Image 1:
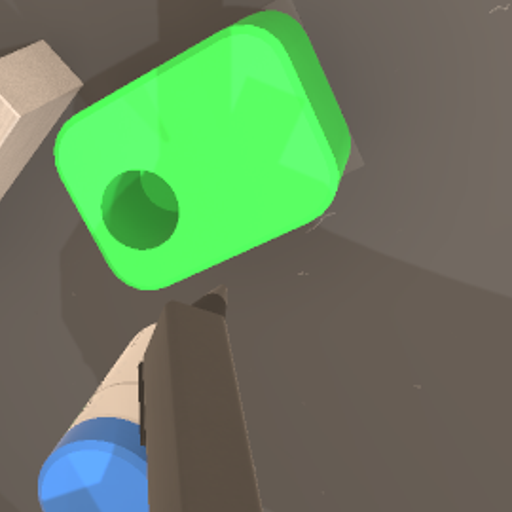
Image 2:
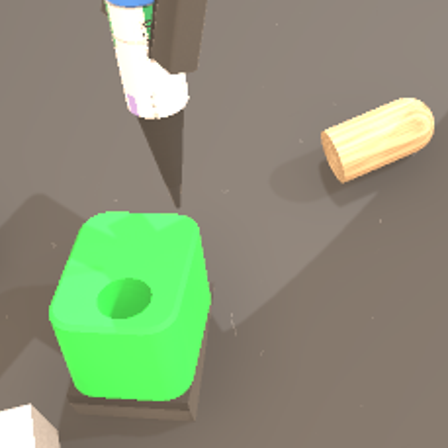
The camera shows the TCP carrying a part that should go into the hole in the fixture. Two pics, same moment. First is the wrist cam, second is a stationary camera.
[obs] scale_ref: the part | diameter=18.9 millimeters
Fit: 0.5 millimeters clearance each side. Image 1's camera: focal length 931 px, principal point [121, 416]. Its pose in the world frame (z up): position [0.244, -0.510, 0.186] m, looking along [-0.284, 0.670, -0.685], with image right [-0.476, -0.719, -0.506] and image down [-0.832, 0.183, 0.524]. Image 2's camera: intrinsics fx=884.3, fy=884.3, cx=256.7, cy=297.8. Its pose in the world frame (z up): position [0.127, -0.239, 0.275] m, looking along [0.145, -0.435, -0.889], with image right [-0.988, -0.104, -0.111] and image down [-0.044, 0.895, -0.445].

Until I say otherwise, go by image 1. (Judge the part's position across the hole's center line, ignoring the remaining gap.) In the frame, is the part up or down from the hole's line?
It's down from the line in the frame.
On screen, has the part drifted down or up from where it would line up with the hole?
Down
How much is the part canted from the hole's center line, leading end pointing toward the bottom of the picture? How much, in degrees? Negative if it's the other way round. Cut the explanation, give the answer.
0
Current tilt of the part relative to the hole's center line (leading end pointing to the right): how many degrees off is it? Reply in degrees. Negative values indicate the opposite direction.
0
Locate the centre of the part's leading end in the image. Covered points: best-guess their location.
[222, 288]
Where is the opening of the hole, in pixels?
[139, 210]
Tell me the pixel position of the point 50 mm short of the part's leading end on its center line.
[167, 386]
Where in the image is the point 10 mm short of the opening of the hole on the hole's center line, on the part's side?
[128, 221]
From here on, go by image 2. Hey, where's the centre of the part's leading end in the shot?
[178, 206]
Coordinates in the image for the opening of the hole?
[124, 298]
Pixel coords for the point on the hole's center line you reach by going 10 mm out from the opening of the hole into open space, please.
[118, 278]
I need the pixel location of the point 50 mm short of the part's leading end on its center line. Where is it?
[154, 82]
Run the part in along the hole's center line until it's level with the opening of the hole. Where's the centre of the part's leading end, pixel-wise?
[188, 262]
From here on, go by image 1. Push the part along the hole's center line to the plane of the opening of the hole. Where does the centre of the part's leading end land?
[244, 250]
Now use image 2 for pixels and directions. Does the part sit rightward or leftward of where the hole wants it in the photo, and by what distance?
Rightward, 25.3 mm
